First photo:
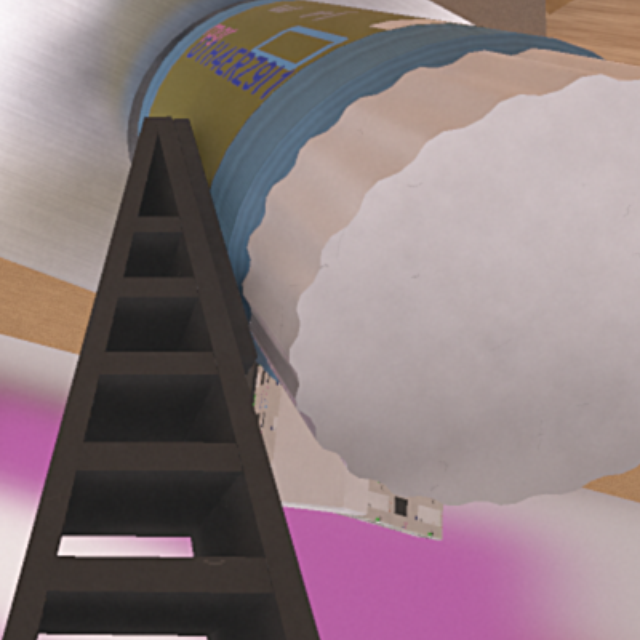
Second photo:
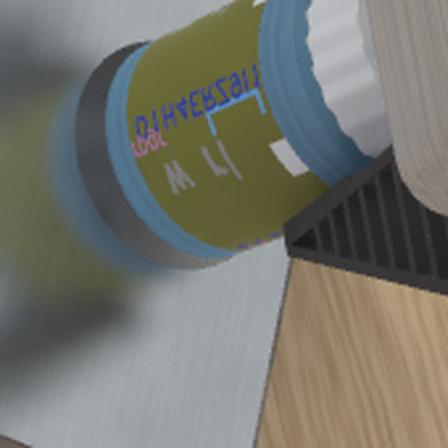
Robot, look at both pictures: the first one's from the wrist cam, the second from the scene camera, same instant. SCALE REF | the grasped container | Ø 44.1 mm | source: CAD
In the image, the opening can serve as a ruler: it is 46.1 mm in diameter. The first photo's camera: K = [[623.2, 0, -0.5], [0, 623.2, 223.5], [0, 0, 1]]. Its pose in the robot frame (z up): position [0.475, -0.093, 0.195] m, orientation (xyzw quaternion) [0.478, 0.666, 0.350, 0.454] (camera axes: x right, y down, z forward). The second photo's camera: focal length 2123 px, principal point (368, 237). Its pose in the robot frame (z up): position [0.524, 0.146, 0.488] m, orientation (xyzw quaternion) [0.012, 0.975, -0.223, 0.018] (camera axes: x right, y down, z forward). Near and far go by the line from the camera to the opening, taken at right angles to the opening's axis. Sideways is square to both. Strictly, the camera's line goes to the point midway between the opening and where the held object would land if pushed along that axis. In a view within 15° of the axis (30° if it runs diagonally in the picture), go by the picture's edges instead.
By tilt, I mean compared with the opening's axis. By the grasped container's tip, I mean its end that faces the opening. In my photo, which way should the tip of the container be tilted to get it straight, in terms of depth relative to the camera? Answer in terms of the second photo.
Away from the camera
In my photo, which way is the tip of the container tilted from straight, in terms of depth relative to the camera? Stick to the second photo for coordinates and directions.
Toward the camera
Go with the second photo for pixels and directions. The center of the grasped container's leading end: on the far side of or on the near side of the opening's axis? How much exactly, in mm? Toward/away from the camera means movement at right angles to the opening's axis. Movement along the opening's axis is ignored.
far side, 1.1 mm
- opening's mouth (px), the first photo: (249, 125)
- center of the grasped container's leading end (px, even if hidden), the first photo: (256, 124)
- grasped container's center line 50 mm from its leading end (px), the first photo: (419, 237)
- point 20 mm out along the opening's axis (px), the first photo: (294, 167)
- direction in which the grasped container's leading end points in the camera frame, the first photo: [0.02, -0.40, 0.92]
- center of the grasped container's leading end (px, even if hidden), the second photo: (188, 151)
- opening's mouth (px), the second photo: (174, 154)
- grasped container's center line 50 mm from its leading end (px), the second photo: (370, 72)
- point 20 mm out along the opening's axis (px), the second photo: (236, 127)
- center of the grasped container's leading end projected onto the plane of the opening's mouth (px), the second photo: (179, 154)
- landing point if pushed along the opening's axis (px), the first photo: (250, 119)
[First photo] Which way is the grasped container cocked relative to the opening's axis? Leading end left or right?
right
